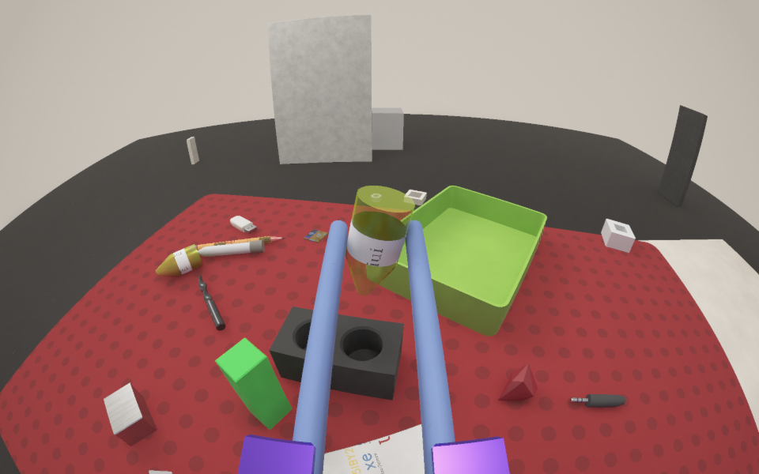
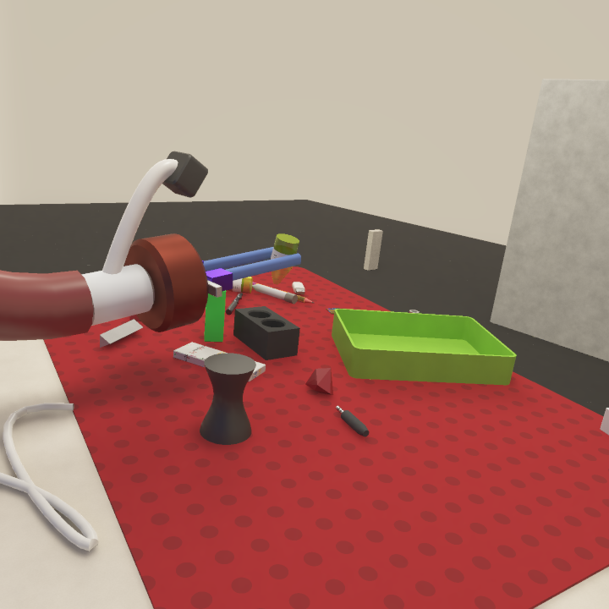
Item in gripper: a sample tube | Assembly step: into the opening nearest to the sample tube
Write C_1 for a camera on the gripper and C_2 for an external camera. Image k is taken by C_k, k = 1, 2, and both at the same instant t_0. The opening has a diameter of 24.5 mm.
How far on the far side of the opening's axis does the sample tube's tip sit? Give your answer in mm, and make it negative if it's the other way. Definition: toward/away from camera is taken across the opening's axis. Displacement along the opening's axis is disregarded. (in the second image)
-4
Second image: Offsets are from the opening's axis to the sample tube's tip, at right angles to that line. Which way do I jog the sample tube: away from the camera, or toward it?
away
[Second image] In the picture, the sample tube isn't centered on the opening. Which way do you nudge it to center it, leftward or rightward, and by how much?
Rightward, 1 mm
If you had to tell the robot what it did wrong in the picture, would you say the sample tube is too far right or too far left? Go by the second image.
I'd say it's too far left.
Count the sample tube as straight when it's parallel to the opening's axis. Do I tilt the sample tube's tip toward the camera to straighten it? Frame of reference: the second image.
Yes.
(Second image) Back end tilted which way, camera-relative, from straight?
Toward the camera.
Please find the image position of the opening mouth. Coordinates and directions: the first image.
x=362, y=343
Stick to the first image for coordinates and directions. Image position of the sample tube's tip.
x=362, y=291
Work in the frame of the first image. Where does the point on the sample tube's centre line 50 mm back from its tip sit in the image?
x=385, y=199
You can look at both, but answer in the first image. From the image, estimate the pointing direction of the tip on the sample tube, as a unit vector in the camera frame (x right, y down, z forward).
[-0.21, 0.83, 0.51]
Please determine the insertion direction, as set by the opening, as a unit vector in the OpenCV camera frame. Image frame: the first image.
[0.00, 0.84, 0.54]
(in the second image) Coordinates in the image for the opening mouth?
x=273, y=323
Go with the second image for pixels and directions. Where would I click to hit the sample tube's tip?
x=275, y=283
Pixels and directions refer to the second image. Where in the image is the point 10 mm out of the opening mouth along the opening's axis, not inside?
x=274, y=314
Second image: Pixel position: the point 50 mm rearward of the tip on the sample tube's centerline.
x=287, y=239
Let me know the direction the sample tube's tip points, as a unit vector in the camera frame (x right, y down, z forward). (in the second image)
[-0.26, 0.87, 0.43]
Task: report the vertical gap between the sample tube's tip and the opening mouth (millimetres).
45 mm
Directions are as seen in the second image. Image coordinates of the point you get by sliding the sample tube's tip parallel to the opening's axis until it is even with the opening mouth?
x=272, y=324
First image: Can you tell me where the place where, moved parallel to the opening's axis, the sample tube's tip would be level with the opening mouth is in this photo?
x=365, y=347
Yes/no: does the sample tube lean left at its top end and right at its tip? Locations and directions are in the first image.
no
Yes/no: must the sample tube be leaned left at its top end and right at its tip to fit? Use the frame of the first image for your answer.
yes
